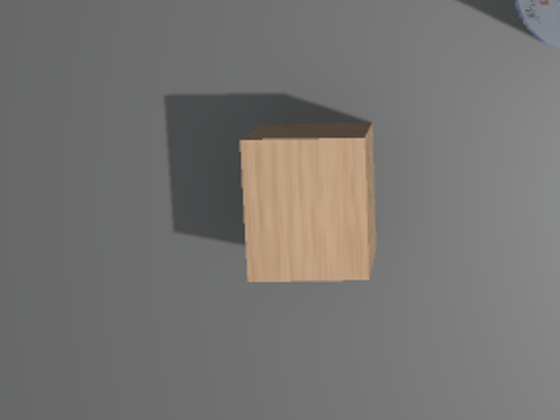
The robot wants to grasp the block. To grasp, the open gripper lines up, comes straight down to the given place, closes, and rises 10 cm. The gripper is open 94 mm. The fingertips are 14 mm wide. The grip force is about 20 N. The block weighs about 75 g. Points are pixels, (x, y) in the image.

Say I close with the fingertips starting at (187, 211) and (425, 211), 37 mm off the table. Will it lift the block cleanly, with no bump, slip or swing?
Yes
